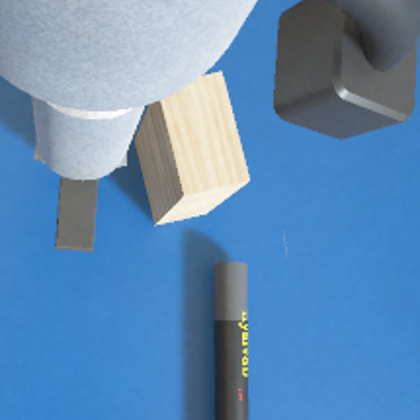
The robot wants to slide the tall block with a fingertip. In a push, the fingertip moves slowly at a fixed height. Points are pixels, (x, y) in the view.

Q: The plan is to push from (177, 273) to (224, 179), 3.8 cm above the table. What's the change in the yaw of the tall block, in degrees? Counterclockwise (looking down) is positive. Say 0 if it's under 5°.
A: 25
